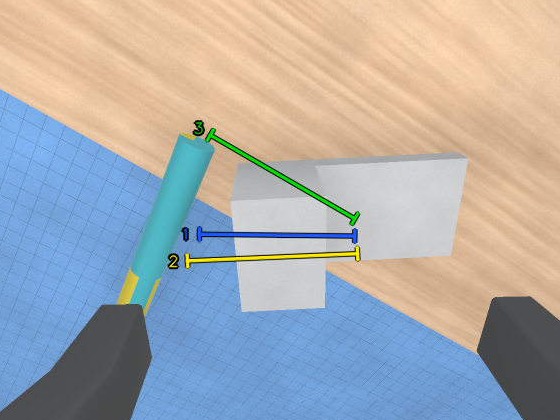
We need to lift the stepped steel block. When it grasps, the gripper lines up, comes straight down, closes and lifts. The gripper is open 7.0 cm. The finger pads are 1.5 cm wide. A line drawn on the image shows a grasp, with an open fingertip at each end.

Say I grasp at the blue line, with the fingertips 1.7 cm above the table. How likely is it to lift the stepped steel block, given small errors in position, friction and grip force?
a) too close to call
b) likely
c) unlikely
b
